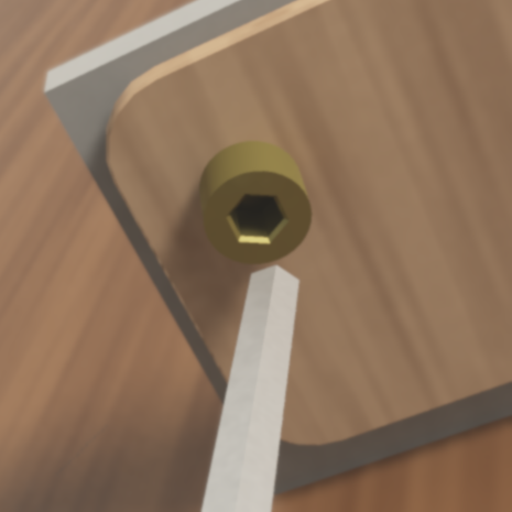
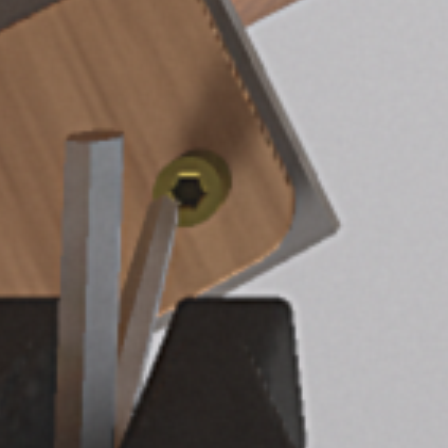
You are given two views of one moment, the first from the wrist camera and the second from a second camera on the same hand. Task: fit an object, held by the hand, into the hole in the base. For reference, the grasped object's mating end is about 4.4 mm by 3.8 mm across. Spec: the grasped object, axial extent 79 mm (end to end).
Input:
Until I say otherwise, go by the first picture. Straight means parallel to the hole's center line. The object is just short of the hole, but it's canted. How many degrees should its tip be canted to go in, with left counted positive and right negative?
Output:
+11°

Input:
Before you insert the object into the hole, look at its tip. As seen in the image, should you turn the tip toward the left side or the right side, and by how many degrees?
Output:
The left side, 11 degrees

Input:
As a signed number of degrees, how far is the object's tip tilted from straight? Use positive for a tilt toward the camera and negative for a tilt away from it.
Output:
-6°

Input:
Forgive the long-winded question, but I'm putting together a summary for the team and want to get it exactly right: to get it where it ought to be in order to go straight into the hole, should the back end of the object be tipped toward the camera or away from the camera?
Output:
Away
